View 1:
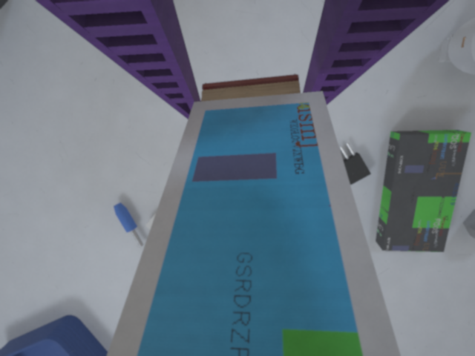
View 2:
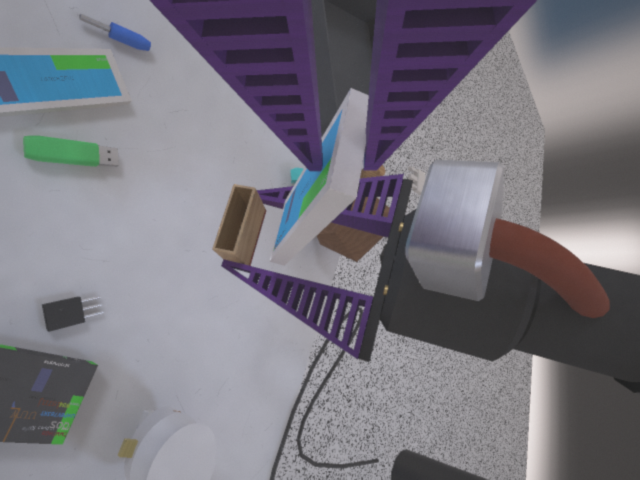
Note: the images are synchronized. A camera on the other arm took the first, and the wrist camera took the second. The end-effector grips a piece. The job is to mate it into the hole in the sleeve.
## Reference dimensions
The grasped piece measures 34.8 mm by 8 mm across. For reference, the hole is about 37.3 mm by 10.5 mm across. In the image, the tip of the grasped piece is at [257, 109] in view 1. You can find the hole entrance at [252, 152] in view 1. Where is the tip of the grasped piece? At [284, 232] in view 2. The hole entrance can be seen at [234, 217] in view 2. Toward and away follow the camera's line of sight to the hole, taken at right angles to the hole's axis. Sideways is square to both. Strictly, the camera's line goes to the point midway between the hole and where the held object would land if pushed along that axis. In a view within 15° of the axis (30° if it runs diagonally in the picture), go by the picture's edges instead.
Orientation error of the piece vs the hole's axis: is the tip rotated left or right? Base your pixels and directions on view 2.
left

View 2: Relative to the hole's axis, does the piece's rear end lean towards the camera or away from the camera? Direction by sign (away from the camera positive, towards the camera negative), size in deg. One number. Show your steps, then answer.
Tip at [284, 232]
50 mm back along its center line: [311, 197]
If it were straight, that would be at [265, 188]
The difference has a component of 26.3 px towards the camera
At about 2.27 px/mm, that's 26.3 / 2.27 = 11.6 mm
Its rear end leans asin(11.6 / 50) = 13° that way, so its tip points away from the camera
Final answer: -13

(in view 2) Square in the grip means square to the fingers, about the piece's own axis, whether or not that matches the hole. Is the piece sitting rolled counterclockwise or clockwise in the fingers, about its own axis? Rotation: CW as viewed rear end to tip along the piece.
clockwise

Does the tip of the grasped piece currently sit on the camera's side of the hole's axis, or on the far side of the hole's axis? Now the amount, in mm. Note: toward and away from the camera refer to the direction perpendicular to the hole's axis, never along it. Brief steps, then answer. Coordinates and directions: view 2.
View 2: tip at [284, 232], hole at [234, 217]
View 1: tip at [257, 109], hole at [252, 152]
Let g be the gap along the axis, d the offset away from view 2's camera, and s the offset to the right in view 2
s ≈ 18.9 mm
In view 2 it looks -21.3 mm out along the axis: 0.48 g + 0.88 d - 0.09 s = -21.3
In view 1 it looks -12.2 mm out along the axis: 0.89 g + 0.34 d - 0.31 s = -12.2
Solving: g = 1.7 mm, d = -23.2 mm
Final answer: camera's side, 23.2 mm
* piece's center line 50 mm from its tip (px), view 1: [250, 290]
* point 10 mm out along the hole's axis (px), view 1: [252, 176]
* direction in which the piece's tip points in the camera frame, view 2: [-0.30, 0.27, 0.91]
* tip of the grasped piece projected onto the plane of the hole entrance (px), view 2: [285, 233]
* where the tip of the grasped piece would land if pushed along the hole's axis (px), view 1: [256, 103]

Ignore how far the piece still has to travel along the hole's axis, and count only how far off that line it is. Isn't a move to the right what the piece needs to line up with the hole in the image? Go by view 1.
No

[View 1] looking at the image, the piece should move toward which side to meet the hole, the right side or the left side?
the left side
